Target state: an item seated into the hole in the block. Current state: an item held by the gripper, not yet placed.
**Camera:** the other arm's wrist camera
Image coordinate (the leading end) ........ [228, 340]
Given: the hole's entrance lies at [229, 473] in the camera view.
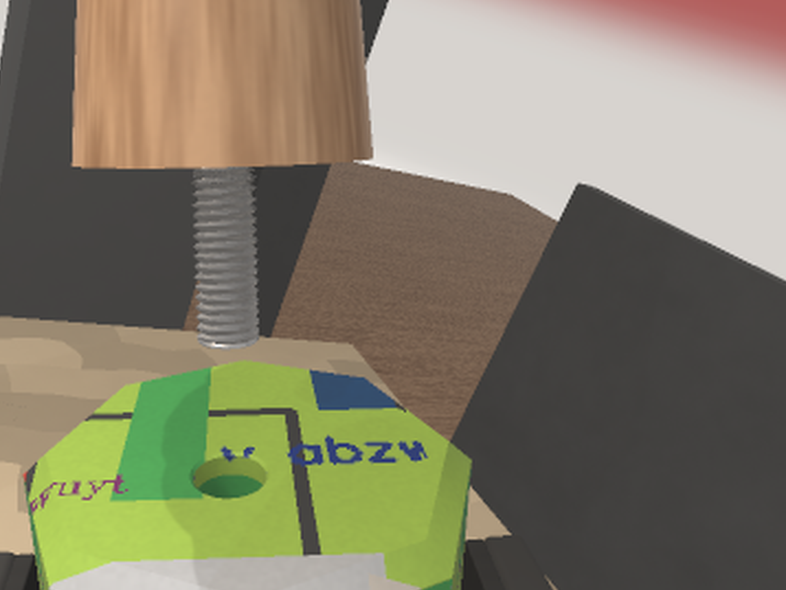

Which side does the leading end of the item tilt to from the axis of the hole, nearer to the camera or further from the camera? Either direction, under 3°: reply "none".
nearer

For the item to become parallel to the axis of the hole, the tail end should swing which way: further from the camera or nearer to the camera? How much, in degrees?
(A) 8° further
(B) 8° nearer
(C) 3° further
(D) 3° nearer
B

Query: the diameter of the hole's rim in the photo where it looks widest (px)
73 px

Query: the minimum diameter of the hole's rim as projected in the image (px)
43 px

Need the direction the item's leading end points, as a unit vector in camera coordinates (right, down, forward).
[0.02, 0.98, 0.18]

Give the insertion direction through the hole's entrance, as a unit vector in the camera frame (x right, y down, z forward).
[0.03, 0.95, 0.31]

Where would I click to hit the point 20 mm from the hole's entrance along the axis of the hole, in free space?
[222, 289]

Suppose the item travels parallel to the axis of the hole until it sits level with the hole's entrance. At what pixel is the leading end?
[233, 476]
